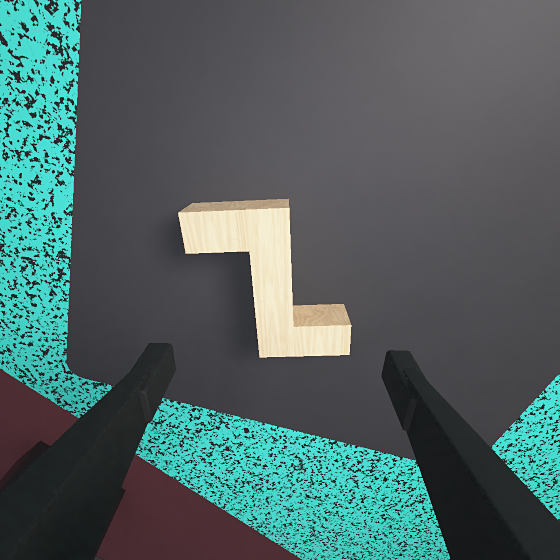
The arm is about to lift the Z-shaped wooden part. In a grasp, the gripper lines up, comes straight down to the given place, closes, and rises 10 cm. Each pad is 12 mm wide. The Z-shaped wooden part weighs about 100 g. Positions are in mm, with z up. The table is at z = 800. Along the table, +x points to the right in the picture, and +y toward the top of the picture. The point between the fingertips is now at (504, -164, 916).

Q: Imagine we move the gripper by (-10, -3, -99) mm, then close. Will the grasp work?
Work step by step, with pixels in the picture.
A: Open fingertips: (206, 273) and (329, 276)
Their height above the table: 17 mm
Way in: clear.
The fingers overlap it by 14 mm from their tips.
Width at the pads: 27 mm
Once gripped, the pads press on it head-on.
Weight: about 100 g
Center of mass: (273, 281), 6 mm horizontally from the middle of where it's gripped
The pads can hold that.
Answer: Yes.
